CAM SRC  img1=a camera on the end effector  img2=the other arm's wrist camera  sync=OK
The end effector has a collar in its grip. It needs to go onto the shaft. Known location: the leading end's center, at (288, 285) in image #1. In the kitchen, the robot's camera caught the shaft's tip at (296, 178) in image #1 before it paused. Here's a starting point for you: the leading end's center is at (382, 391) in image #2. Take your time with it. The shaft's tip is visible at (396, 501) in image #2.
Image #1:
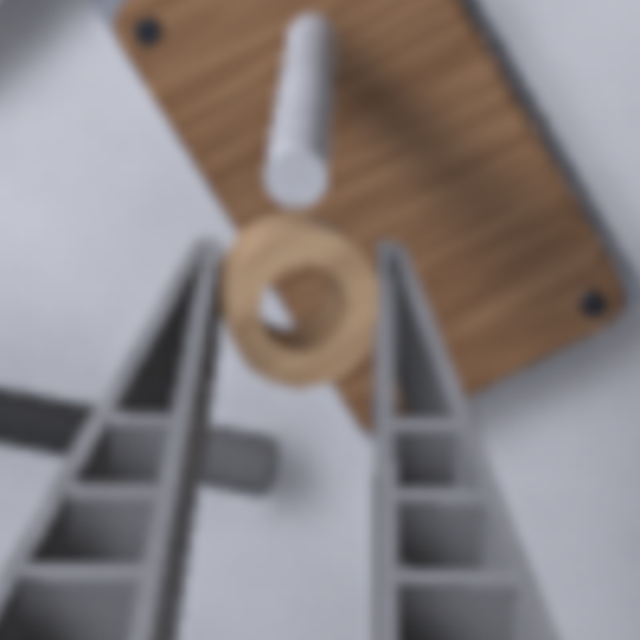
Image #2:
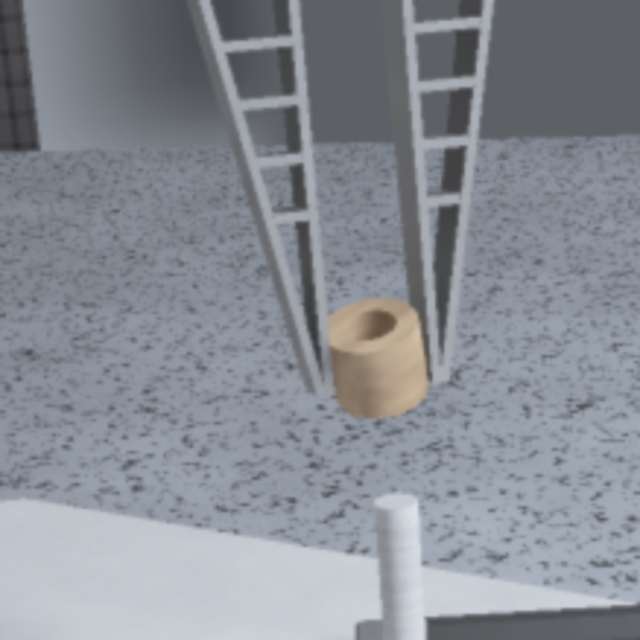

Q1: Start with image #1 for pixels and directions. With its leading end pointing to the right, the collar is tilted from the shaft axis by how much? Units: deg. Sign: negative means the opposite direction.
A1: -8

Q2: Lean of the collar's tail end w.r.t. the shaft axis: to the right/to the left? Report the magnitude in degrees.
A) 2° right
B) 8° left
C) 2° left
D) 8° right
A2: D

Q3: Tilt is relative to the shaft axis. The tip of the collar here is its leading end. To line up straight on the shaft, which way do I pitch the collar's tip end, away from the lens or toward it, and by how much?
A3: Toward the lens, 18°

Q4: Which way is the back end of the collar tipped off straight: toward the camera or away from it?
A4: The back end is tipped toward the camera.

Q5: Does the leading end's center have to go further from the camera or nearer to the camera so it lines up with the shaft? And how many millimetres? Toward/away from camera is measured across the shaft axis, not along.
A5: 4.8 mm nearer
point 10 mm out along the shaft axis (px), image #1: (291, 212)
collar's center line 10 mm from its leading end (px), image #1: (300, 301)
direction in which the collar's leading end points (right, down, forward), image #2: [0.18, 0.77, 0.61]
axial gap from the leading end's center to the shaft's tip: 18.4 mm
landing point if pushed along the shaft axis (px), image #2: (388, 492)
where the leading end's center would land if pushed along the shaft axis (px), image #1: (296, 215)

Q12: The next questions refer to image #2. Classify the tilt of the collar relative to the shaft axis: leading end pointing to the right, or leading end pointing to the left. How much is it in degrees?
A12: 6° right
